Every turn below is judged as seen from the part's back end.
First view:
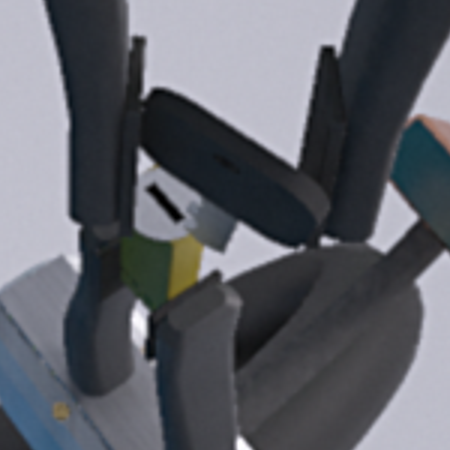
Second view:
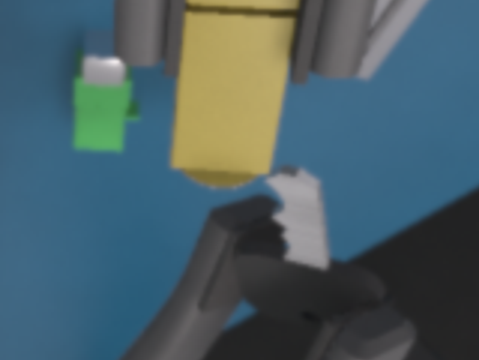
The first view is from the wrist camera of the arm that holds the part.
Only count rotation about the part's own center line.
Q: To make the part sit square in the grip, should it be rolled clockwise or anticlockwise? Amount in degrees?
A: 31° anticlockwise
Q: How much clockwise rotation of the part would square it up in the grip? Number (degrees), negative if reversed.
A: -31
